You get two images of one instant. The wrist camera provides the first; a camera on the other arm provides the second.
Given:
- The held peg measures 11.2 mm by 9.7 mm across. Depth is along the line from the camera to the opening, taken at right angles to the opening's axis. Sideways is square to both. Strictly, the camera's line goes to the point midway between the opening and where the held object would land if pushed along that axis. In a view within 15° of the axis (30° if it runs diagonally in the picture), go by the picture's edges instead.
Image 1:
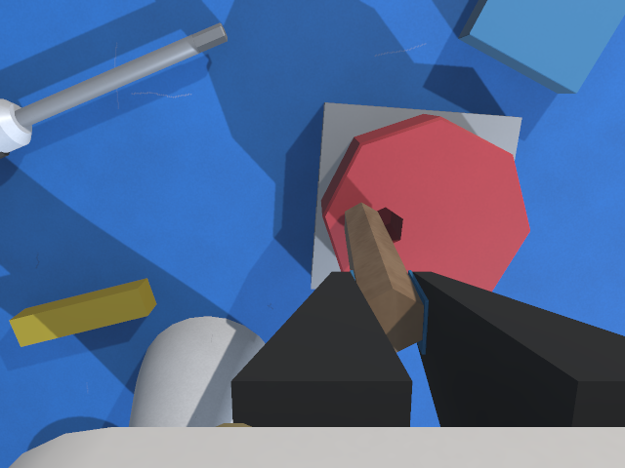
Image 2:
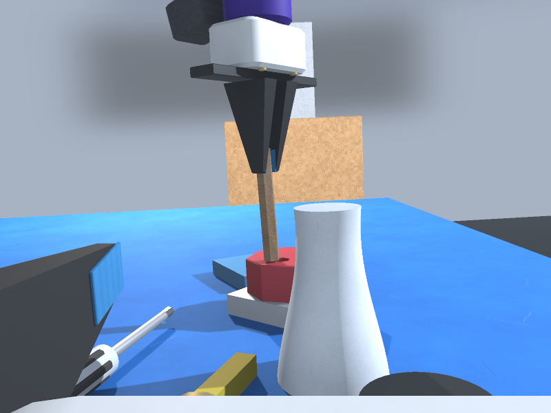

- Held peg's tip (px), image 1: (360, 220)
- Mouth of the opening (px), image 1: (383, 228)
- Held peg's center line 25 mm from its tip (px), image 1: (367, 242)
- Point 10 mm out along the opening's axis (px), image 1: (387, 237)
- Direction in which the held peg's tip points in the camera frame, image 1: [0.03, -0.24, 0.97]
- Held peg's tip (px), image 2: (271, 259)
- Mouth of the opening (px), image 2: (280, 259)
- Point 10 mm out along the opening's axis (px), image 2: (280, 245)
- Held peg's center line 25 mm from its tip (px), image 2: (268, 223)
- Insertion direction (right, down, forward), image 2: [0.05, 0.99, 0.13]
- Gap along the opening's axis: 1.4 mm
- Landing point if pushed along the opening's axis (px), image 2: (271, 261)
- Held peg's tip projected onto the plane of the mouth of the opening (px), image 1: (360, 219)

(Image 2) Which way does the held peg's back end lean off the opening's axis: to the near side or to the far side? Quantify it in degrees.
1° to the near side

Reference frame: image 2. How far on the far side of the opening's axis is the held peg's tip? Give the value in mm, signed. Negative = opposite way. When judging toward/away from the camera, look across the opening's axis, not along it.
-4.0

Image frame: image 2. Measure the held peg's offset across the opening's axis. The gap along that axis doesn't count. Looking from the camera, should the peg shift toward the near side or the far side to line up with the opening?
Far side

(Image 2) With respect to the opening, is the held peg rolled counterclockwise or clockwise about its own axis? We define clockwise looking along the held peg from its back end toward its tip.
Counterclockwise

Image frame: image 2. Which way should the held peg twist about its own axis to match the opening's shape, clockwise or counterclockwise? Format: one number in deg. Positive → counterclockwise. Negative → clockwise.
-4

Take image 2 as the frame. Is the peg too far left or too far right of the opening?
left
